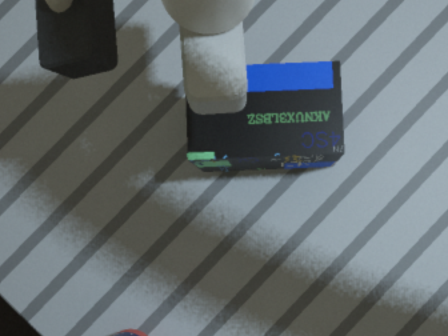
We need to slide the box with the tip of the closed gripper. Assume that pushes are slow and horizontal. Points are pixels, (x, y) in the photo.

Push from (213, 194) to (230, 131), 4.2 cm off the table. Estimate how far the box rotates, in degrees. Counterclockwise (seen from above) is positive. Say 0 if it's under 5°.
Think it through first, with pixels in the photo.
In the photo, it goes mostly up.
The center of mass is at (265, 121).
The push's line passes left of the center of mass.
Pushing up, left of the center of mass, turns it clockwise.
Answer: -22
